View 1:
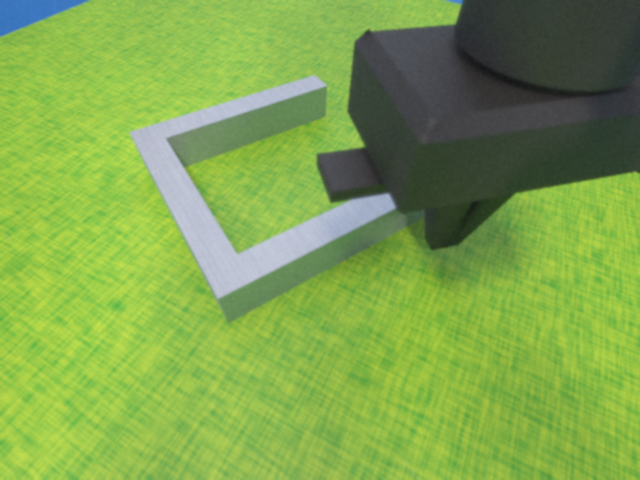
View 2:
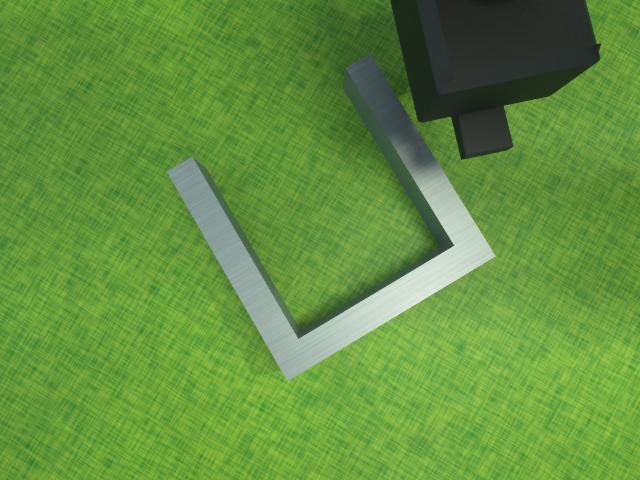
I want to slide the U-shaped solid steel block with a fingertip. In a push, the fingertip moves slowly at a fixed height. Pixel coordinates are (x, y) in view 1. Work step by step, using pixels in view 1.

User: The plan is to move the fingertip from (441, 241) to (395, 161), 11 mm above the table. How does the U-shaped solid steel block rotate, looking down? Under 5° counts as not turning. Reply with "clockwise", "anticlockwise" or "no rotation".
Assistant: Center of mass: (257, 182)
Looking along the push, its line passes 80 mm right of the center of mass.
Pushing on the right turns it counterclockwise.
Answer: anticlockwise
